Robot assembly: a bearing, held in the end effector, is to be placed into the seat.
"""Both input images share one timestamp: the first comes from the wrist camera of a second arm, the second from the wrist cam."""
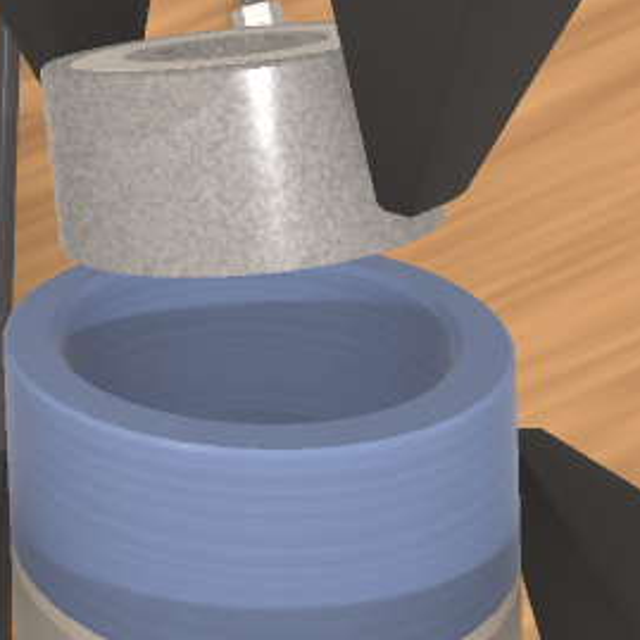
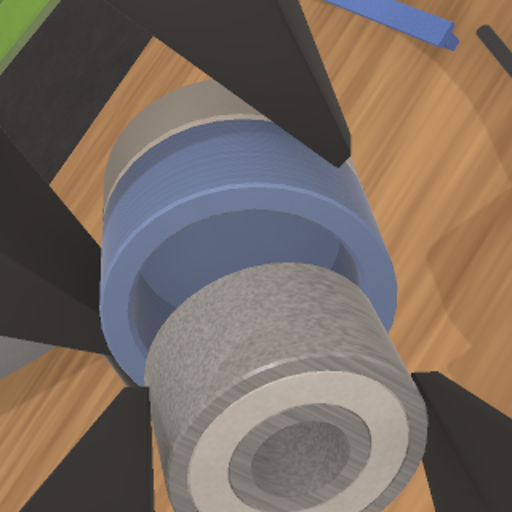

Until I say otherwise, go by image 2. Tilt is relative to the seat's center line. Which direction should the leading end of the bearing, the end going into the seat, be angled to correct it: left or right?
right
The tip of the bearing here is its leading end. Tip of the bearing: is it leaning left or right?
Left.
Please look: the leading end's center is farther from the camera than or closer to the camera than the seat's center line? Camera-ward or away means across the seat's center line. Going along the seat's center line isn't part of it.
farther
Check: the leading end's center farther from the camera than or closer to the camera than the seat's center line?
farther
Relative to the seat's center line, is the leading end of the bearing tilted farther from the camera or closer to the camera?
closer
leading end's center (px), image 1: (249, 223)
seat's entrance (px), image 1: (251, 325)
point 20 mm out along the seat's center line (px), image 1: (244, 94)
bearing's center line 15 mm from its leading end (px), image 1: (226, 50)
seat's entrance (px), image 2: (248, 309)
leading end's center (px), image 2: (264, 360)
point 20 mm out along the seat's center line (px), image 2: (269, 427)
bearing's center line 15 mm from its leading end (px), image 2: (299, 457)
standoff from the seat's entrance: 8.3 mm
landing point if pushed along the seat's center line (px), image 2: (256, 315)
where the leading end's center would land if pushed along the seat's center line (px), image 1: (252, 317)
